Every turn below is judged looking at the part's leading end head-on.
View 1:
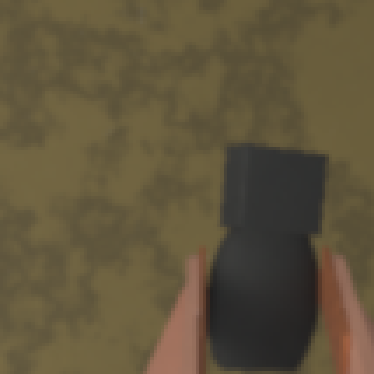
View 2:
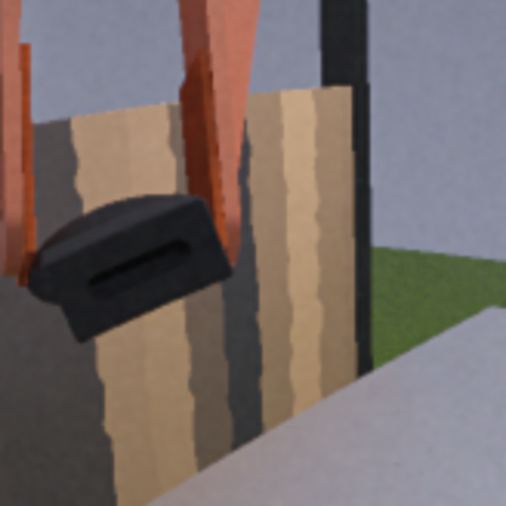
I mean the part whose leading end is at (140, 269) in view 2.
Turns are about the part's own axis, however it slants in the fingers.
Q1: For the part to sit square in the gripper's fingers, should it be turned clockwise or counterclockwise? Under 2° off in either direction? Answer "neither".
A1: Clockwise

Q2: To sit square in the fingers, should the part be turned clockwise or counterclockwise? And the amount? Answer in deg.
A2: Clockwise, 24°
